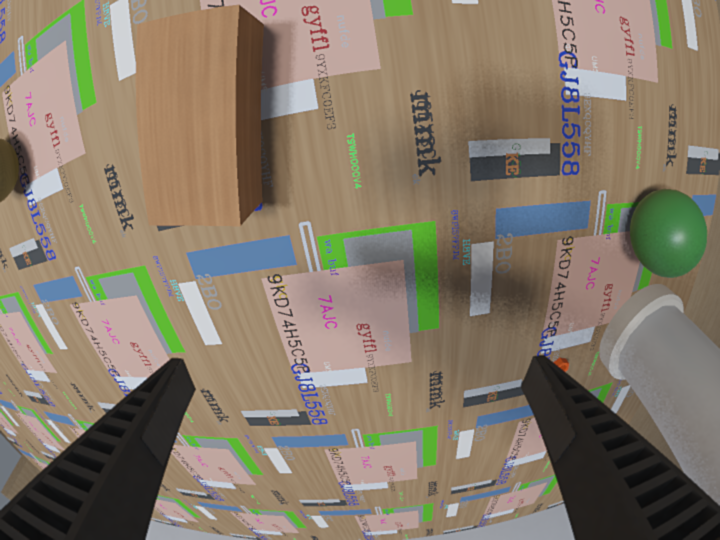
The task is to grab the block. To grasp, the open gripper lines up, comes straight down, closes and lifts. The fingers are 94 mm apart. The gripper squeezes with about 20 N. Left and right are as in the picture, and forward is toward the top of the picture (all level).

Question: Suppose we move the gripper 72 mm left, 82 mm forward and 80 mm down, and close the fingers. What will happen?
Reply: It's held firmly, and lifts cleanly.

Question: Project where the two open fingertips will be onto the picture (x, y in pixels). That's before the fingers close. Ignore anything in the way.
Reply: [109, 101] and [295, 66]

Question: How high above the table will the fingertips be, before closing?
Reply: 29 mm
